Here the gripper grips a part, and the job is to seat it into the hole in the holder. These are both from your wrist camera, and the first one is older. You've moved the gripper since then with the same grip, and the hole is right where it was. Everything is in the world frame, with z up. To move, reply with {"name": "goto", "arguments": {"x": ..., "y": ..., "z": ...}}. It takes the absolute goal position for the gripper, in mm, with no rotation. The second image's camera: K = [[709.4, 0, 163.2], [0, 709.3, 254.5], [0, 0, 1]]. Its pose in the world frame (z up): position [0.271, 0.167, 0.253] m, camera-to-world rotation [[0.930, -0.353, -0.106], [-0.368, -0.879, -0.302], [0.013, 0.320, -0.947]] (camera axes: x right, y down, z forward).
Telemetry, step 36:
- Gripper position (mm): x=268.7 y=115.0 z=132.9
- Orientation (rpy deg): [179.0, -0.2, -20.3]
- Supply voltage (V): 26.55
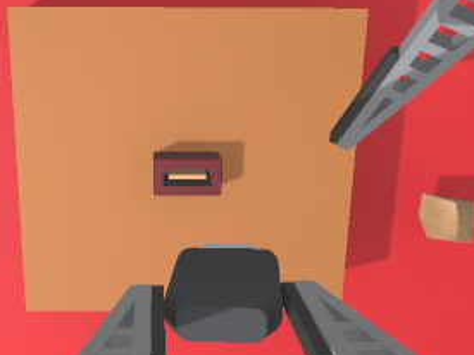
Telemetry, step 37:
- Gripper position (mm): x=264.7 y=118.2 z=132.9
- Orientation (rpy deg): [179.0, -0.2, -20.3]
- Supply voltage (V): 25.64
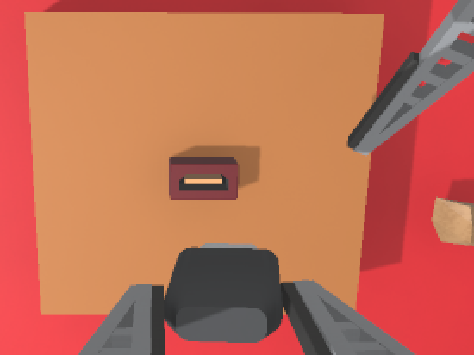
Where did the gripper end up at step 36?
x=268.7 y=115.0 z=132.9
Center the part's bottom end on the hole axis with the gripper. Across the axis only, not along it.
{"name": "goto", "arguments": {"x": 264.1, "y": 119.2, "z": 132.9}}
